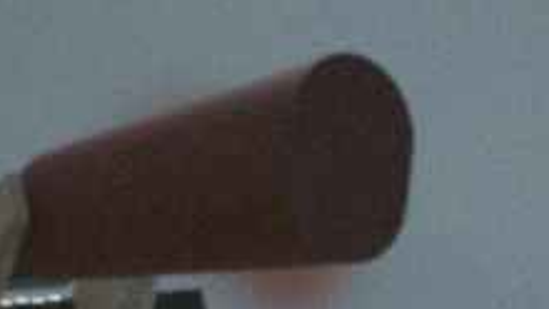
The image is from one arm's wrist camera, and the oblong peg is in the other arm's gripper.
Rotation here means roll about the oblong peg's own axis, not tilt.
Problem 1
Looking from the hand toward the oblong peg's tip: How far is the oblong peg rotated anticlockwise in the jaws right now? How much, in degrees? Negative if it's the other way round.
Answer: 13.4

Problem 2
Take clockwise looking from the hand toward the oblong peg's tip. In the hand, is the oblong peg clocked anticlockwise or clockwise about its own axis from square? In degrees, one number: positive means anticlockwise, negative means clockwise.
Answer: 13.4
